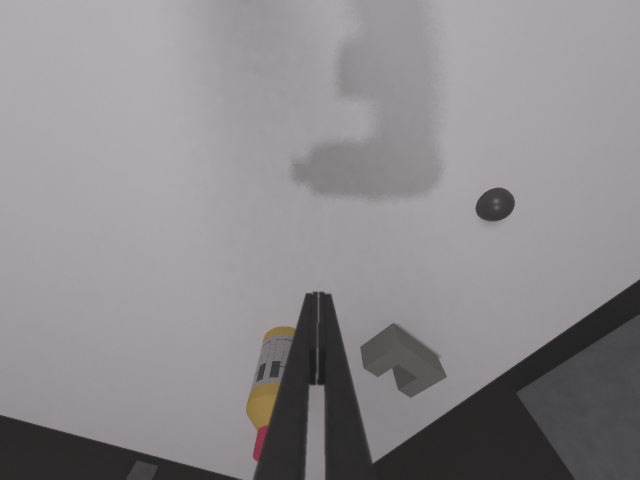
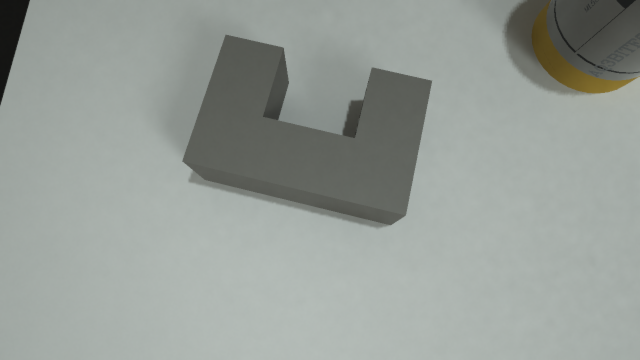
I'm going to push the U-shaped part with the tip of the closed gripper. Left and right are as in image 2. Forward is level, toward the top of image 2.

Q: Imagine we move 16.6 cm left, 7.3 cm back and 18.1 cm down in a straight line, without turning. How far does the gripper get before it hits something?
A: About 24.3 cm
